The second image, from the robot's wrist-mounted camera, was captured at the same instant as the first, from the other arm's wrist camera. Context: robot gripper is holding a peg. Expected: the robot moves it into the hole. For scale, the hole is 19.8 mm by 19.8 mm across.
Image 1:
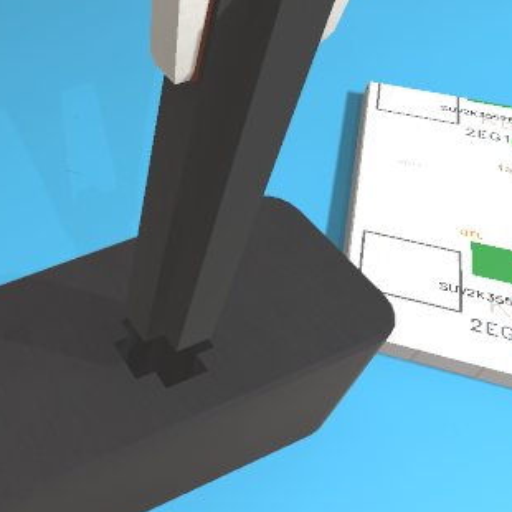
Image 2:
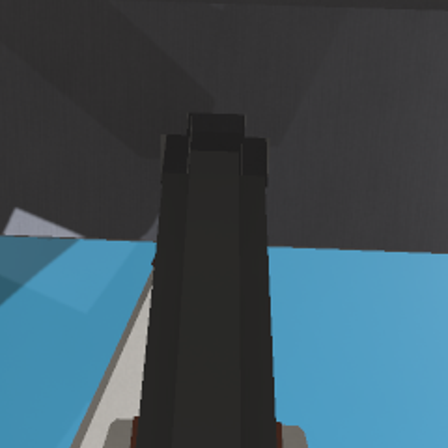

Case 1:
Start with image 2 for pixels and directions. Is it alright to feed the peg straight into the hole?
Yes. It's lined up and straight, so slide it straight in.
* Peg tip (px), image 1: (170, 315)
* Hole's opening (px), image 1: (163, 345)
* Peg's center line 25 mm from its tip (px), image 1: (193, 229)
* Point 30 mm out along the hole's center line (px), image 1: (186, 253)
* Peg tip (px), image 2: (213, 192)
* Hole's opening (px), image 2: (214, 161)
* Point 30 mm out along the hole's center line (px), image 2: (210, 258)
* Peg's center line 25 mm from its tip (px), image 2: (211, 279)
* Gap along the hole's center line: 0.0107 m
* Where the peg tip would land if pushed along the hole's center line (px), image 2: (215, 160)
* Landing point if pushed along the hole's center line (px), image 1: (163, 344)
